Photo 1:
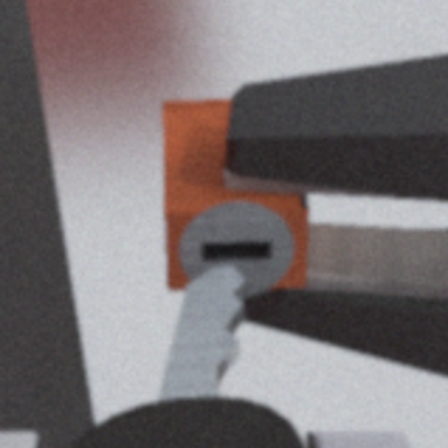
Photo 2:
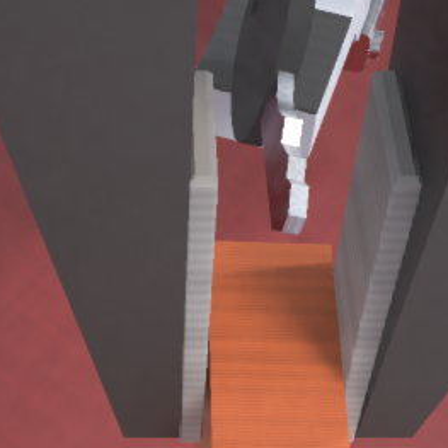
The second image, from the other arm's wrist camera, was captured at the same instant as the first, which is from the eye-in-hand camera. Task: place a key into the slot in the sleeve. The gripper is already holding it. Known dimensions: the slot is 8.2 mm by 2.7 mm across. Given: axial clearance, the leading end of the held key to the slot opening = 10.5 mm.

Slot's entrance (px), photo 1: (236, 250)
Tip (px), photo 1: (225, 273)
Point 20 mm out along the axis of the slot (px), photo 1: (244, 360)
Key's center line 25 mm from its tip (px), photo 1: (190, 426)
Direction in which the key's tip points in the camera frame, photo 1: [0.16, -0.70, 0.70]
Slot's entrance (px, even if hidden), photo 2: (257, 297)
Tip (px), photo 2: (293, 224)
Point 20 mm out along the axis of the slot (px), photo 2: (249, 141)
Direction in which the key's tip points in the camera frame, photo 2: [0.00, 0.78, -0.62]
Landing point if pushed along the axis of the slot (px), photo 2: (300, 309)
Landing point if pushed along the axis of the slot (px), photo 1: (221, 219)
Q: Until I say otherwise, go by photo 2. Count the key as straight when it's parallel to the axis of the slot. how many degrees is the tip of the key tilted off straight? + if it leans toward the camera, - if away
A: +9.6°
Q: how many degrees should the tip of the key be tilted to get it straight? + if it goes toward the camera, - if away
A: -9.6°
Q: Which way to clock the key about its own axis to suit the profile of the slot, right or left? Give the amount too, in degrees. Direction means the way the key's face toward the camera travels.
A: Left, 10.7°
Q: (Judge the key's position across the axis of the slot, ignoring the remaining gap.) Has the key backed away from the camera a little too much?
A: Yes
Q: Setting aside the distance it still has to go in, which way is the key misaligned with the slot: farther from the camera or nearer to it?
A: Farther
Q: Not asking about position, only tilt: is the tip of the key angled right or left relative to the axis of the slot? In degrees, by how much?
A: Right, 1.7°
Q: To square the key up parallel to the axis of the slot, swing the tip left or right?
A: Left
